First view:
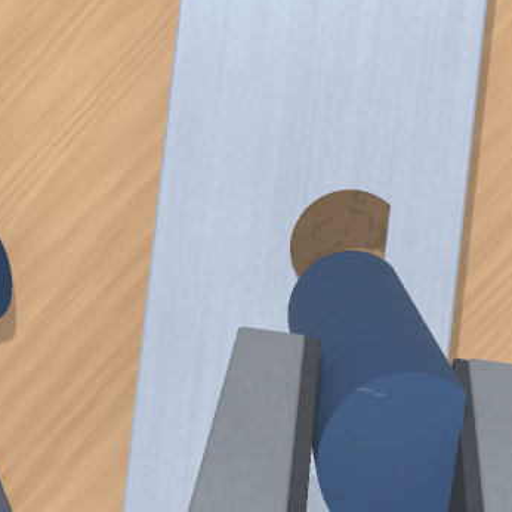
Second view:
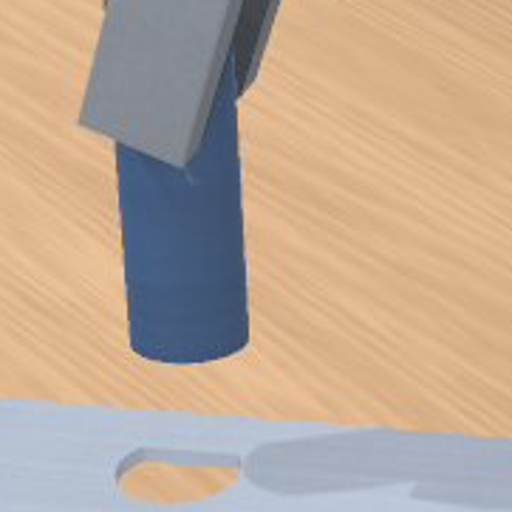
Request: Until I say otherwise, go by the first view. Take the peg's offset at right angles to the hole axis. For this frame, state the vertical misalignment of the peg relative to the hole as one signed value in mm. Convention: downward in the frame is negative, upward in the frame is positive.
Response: -3 mm
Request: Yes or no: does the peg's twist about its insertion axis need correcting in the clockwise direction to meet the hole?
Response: No
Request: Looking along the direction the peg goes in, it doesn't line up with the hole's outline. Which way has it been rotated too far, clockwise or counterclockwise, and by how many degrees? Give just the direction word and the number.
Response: clockwise 2
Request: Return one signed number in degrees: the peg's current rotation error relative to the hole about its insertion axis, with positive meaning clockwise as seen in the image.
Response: 2
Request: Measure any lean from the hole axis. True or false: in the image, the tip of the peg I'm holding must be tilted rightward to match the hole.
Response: True
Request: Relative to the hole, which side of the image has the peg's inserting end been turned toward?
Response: Left
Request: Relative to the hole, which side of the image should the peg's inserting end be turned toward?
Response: Right
